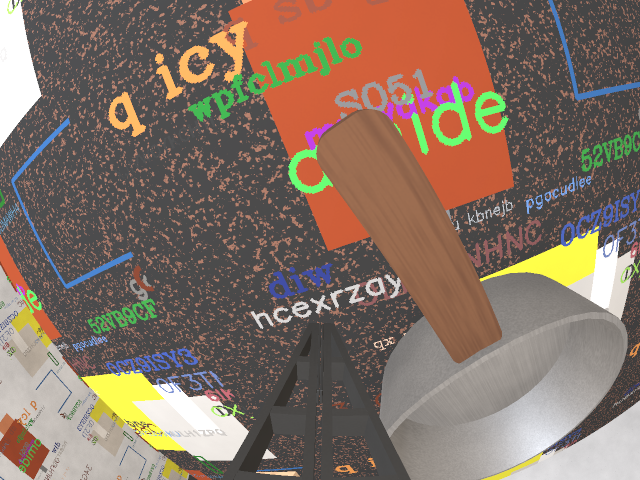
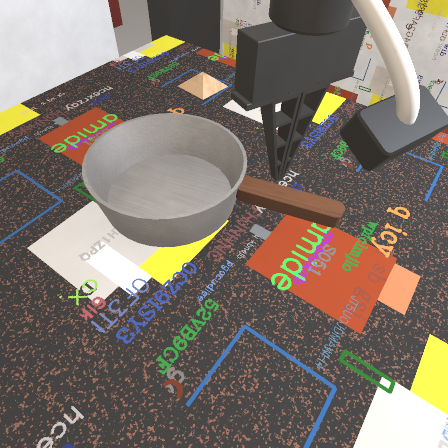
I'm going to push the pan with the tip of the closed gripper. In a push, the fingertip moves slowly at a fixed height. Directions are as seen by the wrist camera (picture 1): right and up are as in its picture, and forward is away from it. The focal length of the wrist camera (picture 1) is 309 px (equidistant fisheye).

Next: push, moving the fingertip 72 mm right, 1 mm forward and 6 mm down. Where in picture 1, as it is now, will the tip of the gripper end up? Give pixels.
[459, 334]

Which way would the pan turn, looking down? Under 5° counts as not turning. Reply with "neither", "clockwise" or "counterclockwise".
clockwise

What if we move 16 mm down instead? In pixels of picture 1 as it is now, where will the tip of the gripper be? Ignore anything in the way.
[321, 361]

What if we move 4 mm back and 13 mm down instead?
[321, 357]
